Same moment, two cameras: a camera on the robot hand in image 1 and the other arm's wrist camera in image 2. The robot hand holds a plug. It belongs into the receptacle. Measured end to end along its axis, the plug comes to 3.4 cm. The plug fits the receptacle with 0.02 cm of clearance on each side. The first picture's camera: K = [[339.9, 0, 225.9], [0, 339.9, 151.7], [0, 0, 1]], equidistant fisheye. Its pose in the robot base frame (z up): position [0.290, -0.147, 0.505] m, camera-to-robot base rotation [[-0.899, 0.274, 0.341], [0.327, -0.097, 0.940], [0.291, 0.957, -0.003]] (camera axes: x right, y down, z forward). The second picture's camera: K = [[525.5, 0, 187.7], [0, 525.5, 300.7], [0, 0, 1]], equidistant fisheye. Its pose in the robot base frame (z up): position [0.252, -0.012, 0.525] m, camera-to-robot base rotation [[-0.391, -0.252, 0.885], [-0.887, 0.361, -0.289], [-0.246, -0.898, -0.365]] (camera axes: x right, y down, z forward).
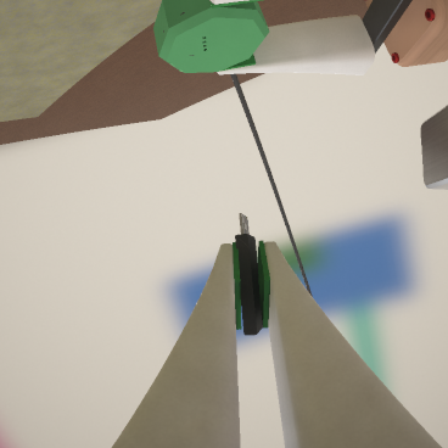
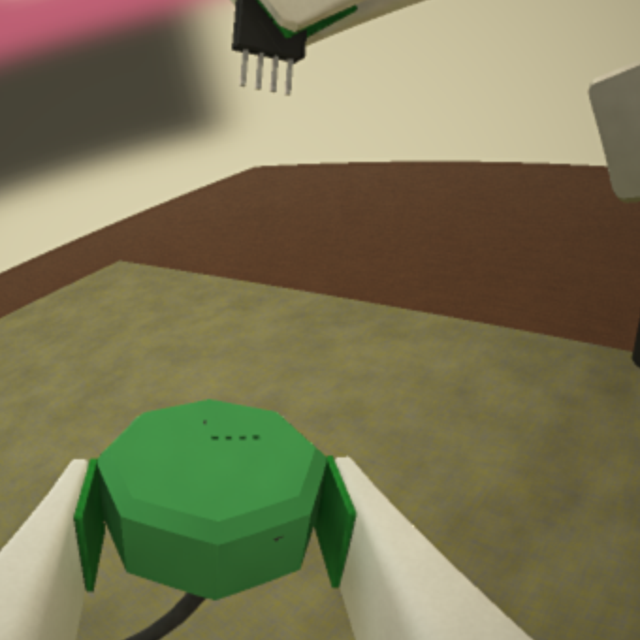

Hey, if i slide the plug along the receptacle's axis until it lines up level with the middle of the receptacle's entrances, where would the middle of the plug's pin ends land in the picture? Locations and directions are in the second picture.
(252, 429)

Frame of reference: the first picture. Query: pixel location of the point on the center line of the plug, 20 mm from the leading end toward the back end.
(250, 284)

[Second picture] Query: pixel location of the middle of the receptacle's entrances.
(235, 437)

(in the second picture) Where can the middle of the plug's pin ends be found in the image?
(265, 90)

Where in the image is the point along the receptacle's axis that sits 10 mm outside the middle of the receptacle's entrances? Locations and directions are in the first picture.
(211, 67)

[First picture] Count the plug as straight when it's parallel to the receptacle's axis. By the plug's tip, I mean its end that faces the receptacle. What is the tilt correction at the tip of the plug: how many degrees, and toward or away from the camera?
6° toward the camera

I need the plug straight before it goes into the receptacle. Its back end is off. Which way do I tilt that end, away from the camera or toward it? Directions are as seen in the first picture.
Away from the camera.

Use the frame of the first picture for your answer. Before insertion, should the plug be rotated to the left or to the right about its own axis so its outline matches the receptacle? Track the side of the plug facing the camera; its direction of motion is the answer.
right

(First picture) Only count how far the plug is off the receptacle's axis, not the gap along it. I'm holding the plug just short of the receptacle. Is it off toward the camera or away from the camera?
It's off toward the camera.

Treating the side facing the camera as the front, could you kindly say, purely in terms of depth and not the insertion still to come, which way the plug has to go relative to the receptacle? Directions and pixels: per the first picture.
Toward the back

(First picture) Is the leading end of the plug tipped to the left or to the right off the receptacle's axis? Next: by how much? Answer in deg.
9 deg right

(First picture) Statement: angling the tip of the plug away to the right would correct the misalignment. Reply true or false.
false

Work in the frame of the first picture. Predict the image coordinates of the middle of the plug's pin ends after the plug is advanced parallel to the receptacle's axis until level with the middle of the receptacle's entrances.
(197, 40)

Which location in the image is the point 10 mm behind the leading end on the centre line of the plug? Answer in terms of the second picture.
(270, 31)

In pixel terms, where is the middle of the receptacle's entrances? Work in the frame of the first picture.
(204, 44)

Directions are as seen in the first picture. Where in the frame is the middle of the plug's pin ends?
(243, 215)

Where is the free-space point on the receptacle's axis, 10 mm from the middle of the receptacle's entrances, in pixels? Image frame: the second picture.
(238, 390)

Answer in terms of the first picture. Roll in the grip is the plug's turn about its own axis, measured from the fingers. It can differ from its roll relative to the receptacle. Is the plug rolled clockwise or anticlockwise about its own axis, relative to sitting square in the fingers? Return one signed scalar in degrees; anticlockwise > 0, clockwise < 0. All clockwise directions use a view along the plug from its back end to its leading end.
14

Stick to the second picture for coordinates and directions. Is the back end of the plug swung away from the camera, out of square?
Yes

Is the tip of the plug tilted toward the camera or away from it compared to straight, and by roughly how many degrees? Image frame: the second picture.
Toward the camera, 10°
